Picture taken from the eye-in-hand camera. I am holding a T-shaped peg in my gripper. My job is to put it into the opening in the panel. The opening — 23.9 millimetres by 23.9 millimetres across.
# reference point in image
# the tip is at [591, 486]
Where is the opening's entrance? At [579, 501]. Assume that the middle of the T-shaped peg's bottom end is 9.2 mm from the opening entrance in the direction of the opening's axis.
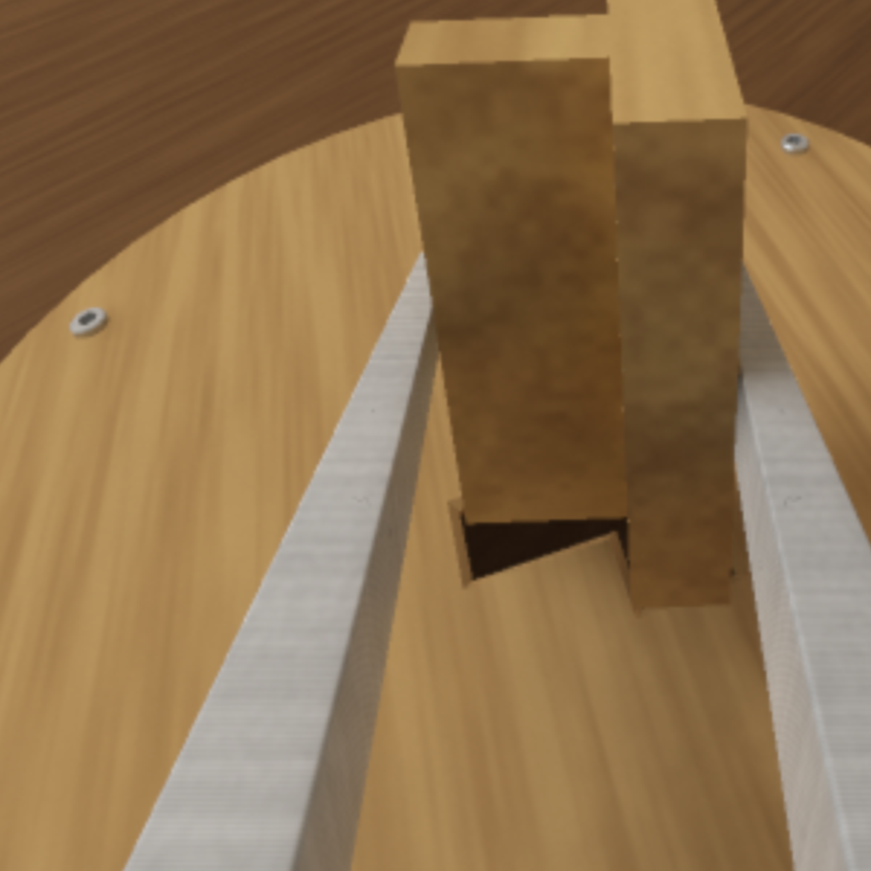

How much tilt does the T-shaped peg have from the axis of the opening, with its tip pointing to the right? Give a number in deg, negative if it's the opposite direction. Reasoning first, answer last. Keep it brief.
Tip at [591, 486]
30 mm back along its center line: [575, 231]
If it were straight, that would be at [564, 234]
The difference has a component of 11.5 px to the right
At about 12.73 px/mm, that's 11.5 / 12.73 = 0.9 mm
Its tail end leans asin(0.9 / 30) = 2° that way, so its tip points to the left
So: -2

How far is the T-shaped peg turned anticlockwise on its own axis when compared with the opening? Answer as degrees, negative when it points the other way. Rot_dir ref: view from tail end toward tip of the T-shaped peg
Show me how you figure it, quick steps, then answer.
Across its tip, its midline runs from [470, 491] to [713, 481]
Matched to the opening, that would run from [471, 523] to [704, 451]
So it's rolled about 17° clockwise
So: -17

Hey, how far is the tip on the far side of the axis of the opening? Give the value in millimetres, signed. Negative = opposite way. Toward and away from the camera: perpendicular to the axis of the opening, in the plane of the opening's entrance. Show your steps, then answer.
Tip at [591, 486], opening at [579, 501]
Gap along the axis ≈ 9.2 mm
Pushed straight in, it lands at [598, 548]
Its miss has a component of 49.8 px nearer to the camera
Scale that way ≈ 9.39 px/mm
Offset = 49.8 / 9.39 = 5.3 mm
So: -5.3
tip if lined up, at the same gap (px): [572, 439]
